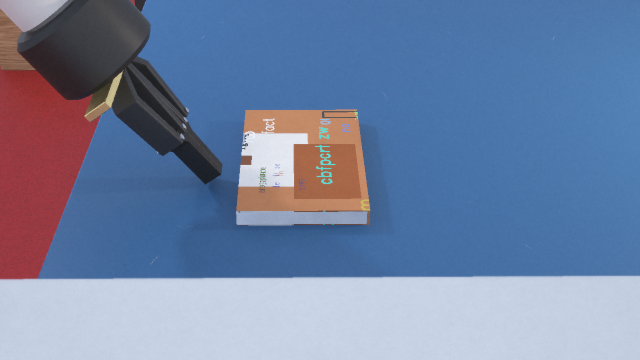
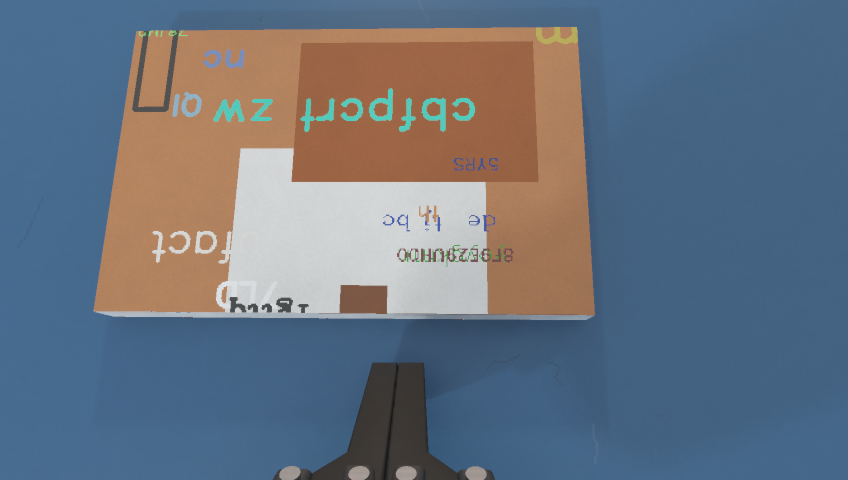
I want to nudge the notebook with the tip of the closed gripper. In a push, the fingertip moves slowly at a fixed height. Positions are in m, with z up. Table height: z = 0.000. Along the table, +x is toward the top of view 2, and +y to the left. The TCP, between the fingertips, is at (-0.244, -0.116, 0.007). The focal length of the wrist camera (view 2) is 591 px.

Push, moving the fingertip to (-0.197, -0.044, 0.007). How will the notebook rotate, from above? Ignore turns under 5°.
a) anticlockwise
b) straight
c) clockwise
c

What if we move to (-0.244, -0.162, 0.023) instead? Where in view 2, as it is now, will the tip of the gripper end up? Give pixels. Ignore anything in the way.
(561, 384)
